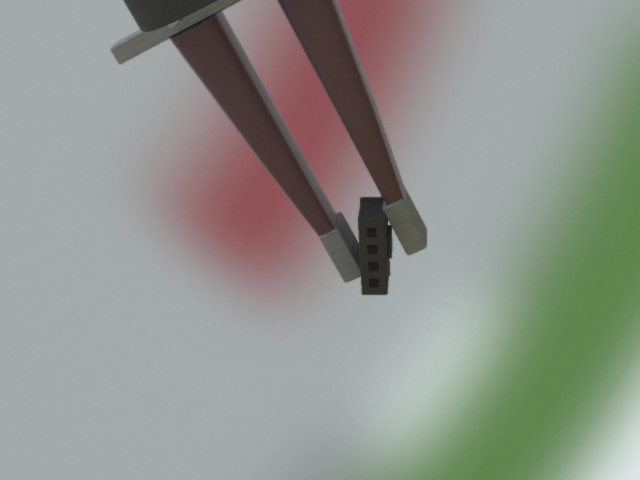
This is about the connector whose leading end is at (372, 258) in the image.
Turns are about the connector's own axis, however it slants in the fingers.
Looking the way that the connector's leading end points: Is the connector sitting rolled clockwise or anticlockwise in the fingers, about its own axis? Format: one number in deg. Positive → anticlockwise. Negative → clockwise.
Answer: +24
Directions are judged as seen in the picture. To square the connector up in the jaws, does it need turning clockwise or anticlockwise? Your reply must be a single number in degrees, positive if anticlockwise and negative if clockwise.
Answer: +24
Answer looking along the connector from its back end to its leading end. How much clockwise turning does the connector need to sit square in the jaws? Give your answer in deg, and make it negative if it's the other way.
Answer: +24
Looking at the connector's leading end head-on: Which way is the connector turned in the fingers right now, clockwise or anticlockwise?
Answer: clockwise
